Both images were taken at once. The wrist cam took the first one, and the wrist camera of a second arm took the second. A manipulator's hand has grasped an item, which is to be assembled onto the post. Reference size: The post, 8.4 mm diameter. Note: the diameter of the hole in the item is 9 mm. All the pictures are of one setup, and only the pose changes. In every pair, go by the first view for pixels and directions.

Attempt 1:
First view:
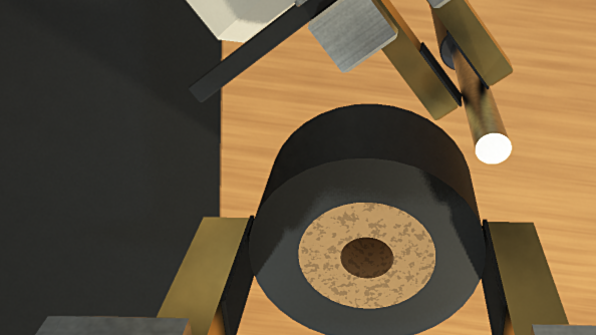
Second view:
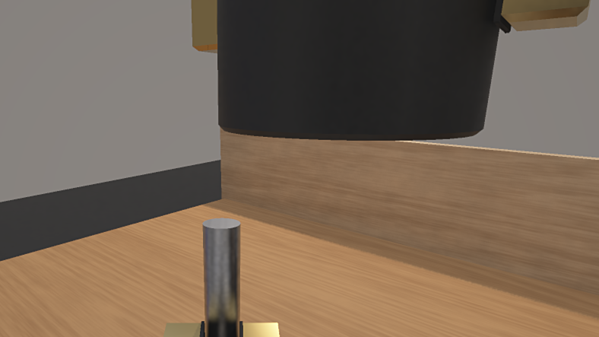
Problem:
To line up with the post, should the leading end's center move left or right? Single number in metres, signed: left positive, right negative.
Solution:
-0.0273
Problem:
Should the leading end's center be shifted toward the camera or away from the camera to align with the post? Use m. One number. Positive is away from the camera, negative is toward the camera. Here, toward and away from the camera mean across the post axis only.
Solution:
0.0076
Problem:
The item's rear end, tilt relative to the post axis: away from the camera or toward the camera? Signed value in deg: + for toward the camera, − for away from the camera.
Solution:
0
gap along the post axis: 0.0215 m

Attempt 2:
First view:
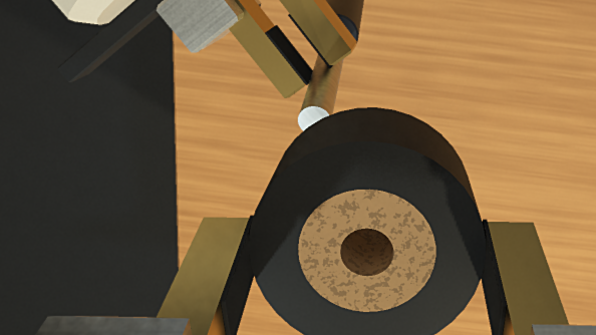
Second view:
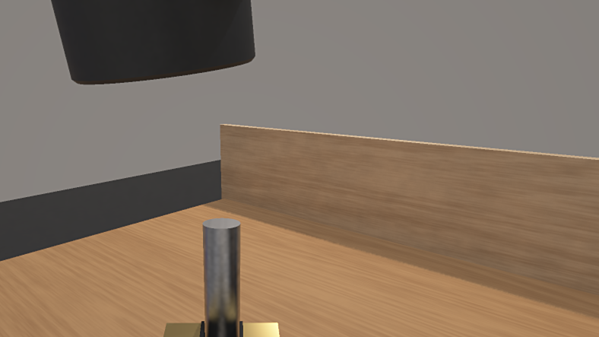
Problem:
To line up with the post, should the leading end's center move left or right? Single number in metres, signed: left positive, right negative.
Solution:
0.0153
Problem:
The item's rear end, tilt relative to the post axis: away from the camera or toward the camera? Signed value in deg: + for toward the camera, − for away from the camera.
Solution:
10
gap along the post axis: 0.0324 m

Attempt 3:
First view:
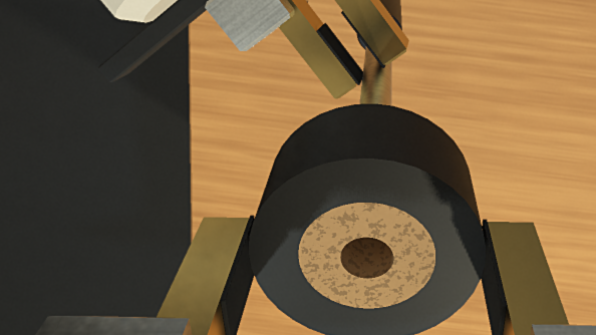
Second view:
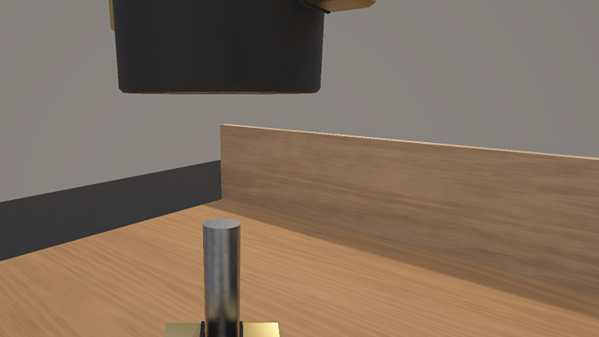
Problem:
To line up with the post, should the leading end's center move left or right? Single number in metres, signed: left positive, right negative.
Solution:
0.0000
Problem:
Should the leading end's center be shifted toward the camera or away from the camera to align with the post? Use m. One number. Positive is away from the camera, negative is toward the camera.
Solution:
0.0000
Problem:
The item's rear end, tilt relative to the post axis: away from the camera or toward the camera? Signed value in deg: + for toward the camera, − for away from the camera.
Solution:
0
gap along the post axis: 0.0274 m

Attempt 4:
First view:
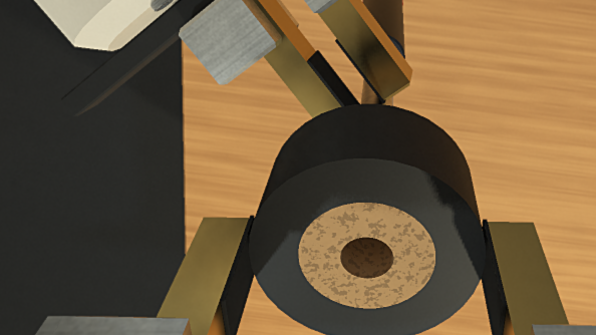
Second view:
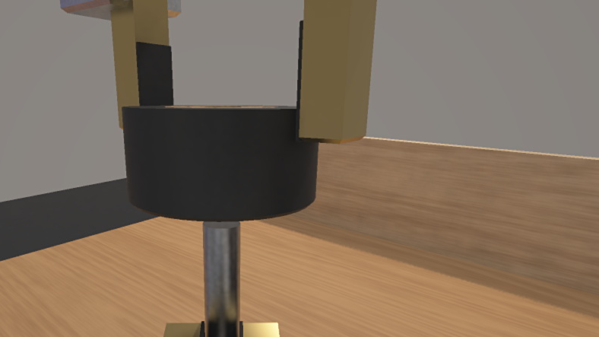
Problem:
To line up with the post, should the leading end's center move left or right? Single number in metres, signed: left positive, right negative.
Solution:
-0.0001
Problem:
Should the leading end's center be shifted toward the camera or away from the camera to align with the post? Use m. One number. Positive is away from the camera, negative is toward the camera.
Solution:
-0.0002
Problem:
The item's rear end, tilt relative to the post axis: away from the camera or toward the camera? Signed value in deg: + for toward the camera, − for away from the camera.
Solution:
0
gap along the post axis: 0.0058 m

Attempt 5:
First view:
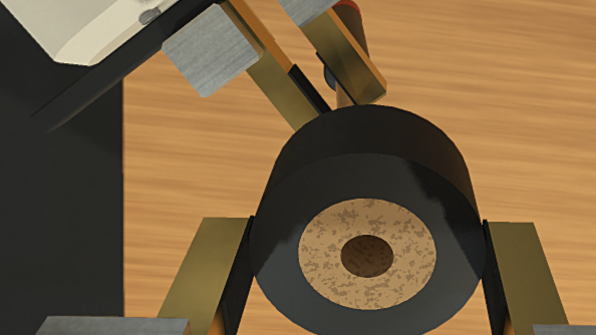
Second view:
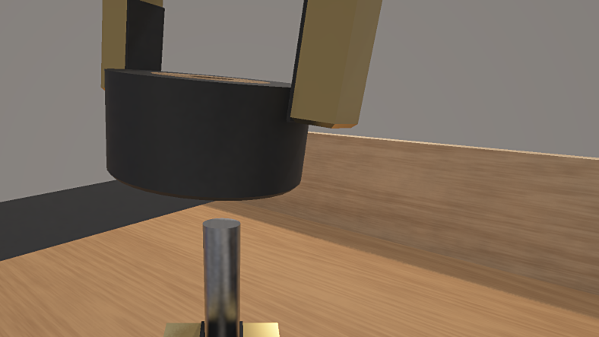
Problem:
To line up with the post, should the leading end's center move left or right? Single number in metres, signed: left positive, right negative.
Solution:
0.0020
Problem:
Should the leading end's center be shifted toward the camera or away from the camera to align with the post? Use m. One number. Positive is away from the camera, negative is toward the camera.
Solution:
0.0029
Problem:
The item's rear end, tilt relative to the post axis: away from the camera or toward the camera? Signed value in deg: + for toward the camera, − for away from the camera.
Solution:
1
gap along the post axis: 0.0114 m

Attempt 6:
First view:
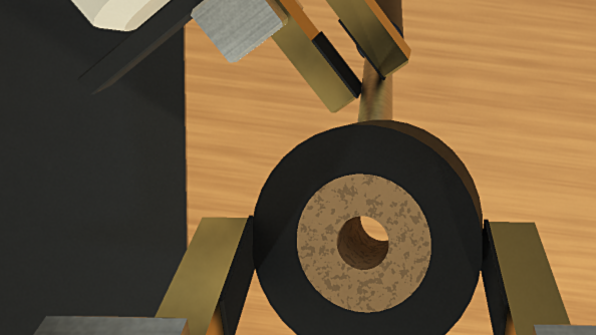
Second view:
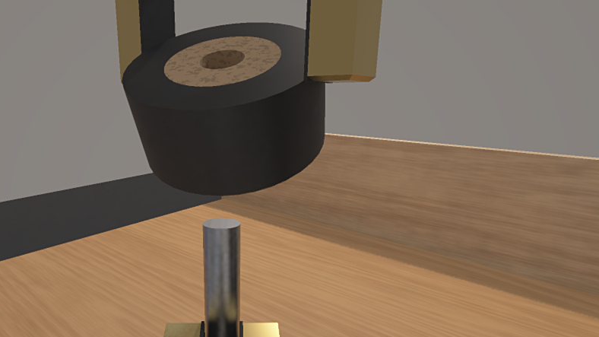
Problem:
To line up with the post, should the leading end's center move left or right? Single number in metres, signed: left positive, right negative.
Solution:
0.0024
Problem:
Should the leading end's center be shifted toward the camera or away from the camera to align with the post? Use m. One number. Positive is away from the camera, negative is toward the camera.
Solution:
-0.0076
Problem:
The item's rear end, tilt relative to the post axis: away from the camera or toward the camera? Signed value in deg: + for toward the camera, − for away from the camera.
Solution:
26
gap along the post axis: 0.0170 m
